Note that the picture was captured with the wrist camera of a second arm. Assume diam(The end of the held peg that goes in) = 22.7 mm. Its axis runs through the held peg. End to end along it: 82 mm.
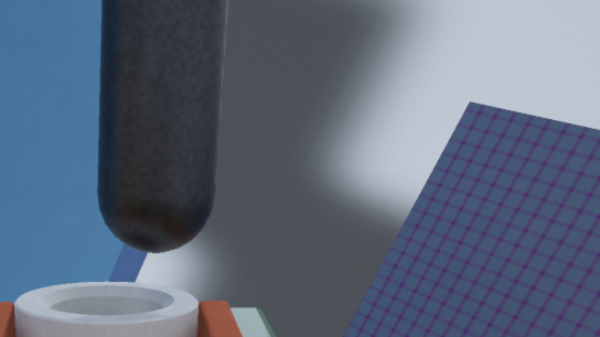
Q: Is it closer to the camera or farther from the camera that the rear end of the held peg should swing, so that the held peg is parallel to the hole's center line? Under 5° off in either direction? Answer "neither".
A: neither
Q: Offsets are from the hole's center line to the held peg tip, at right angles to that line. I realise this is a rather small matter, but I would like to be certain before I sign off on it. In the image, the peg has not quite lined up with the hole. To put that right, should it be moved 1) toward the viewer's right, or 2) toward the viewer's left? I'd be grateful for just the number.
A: 2
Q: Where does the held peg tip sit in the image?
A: [153, 251]
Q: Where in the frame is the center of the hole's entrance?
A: [106, 298]
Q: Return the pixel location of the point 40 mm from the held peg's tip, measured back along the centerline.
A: [163, 33]
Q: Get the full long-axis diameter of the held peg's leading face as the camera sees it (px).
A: 23 px
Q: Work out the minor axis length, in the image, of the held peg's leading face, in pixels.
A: 3 px
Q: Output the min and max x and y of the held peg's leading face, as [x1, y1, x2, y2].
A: [141, 250, 164, 253]
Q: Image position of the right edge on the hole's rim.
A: [164, 299]
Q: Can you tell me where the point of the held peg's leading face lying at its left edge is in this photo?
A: [141, 251]
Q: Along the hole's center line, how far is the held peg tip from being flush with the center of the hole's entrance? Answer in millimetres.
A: 9.4 mm
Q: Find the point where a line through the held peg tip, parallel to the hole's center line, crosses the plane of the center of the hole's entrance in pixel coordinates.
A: [152, 297]
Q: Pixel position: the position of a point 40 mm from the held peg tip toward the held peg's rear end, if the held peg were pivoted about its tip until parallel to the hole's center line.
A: [156, 32]
